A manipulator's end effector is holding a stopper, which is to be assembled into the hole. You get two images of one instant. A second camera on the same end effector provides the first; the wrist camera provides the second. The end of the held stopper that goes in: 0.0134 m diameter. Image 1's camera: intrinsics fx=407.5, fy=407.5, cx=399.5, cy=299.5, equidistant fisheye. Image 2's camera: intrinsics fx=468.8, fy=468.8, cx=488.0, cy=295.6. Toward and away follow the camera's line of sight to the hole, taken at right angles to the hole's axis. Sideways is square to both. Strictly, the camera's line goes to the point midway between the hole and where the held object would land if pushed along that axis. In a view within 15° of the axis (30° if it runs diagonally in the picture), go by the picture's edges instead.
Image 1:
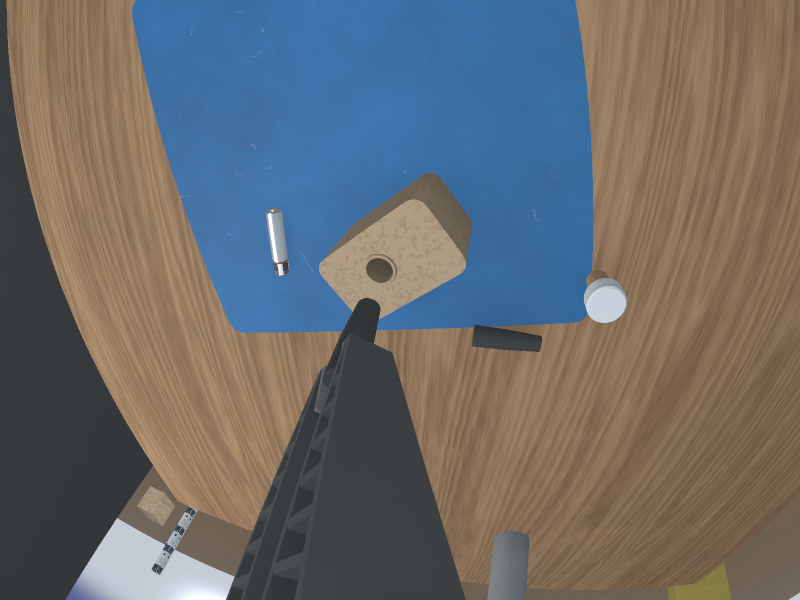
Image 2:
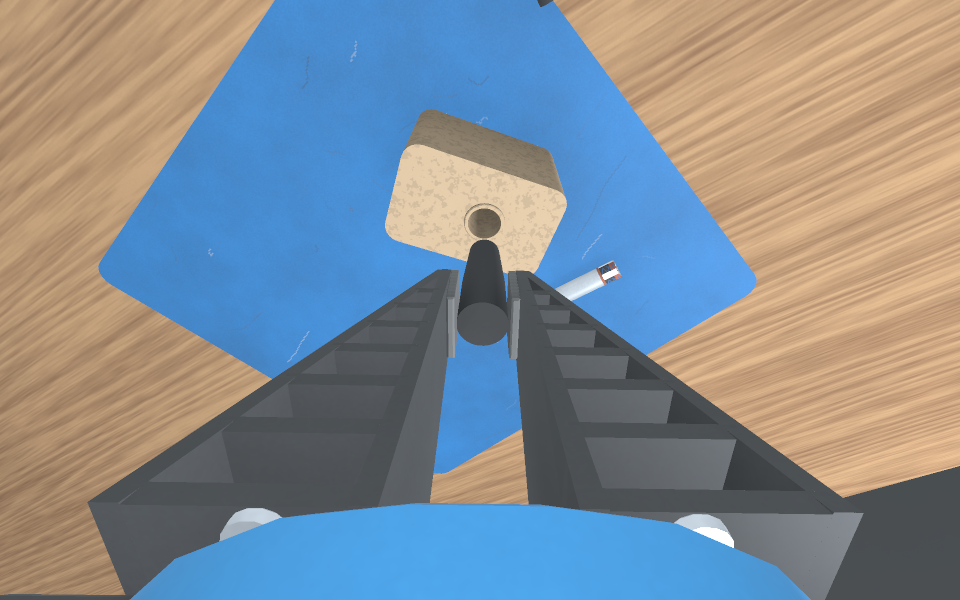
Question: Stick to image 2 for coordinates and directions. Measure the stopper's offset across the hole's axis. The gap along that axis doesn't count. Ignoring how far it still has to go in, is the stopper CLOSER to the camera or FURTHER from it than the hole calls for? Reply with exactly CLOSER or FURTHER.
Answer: CLOSER
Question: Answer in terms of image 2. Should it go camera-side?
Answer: No.
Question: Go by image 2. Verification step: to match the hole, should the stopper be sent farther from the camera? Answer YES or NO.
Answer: YES
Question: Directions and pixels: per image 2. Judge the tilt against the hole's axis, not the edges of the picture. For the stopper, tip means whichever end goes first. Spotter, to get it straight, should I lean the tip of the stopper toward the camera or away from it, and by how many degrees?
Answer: Toward the camera, 5°
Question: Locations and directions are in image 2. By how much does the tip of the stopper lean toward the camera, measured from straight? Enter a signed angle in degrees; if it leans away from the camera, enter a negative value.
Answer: -5°
